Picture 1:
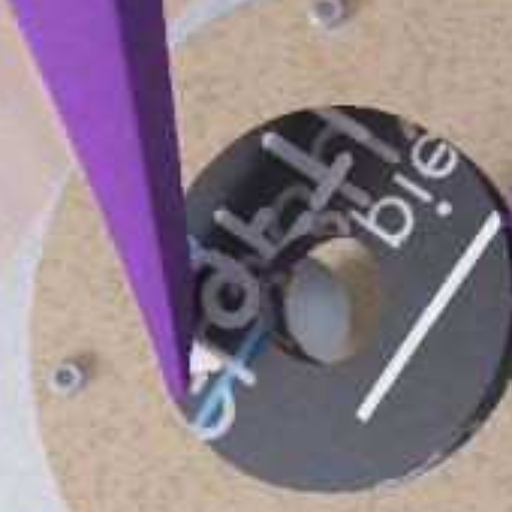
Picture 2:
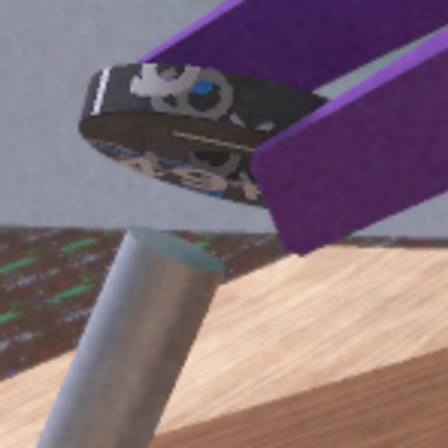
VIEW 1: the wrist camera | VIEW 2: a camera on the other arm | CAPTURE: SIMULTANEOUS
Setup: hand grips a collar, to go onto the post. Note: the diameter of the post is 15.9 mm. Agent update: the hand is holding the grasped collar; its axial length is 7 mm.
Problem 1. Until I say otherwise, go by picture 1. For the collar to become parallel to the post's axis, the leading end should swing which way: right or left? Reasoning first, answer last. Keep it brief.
Leading end at [345, 302]
10 mm back along its center line: [310, 294]
If it were straight, that would be at [345, 297]
The difference has a component of 35.2 px left
At about 8.47 px/mm, that's 35.2 / 8.47 = 4.2 mm
Its rear end leans asin(4.2 / 10) = 25° that way, so its leading end points right
So: Left
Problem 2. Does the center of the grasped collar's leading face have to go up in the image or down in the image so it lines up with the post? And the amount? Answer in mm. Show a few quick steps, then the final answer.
Leading end at [345, 302], post at [291, 310]
Gap along the axis ≈ 16.0 mm
Pushed straight on, it lands at [345, 308]
Its miss has a component of 1.1 px up in the image
Scale that way ≈ 7.15 px/mm
Offset = 1.1 / 7.15 = 0.2 mm
So: Down, 0.2 mm
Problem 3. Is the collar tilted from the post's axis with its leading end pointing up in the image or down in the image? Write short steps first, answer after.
Leading end at [345, 302]
10 mm back along its center line: [310, 294]
If it were straight, that would be at [345, 297]
The difference has a component of 3.2 px up in the image
At about 8.25 px/mm, that's 3.2 / 8.25 = 0.4 mm
Its rear end leans asin(0.4 / 10) = 2° that way, so its leading end points down in the image
So: Down
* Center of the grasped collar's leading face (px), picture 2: [240, 168]
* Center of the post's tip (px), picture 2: [177, 249]
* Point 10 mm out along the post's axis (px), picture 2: [203, 188]
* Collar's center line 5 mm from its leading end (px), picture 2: [248, 136]
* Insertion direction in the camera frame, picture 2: [-0.40, 0.90, 0.16]
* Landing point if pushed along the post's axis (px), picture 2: [197, 268]
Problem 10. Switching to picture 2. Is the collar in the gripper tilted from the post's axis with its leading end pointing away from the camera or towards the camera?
Towards
